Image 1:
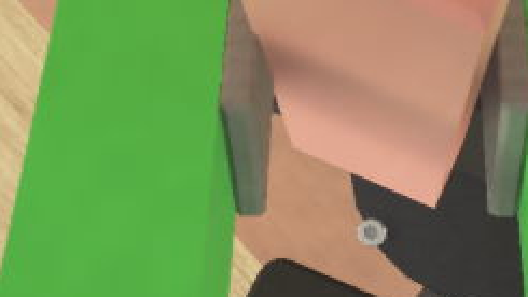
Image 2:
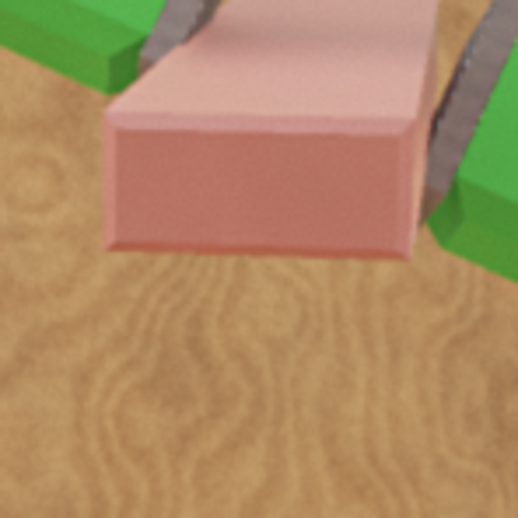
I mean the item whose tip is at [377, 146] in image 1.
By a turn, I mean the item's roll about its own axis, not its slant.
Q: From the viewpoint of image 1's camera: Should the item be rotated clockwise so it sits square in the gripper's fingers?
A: no
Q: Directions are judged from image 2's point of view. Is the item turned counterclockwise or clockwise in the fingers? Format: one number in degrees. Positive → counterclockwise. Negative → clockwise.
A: 24
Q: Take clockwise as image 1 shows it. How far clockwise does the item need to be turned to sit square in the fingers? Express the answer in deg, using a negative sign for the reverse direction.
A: -24
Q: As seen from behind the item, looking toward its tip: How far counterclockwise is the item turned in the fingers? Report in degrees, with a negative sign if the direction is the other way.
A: -24
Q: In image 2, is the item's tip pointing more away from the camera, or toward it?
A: toward
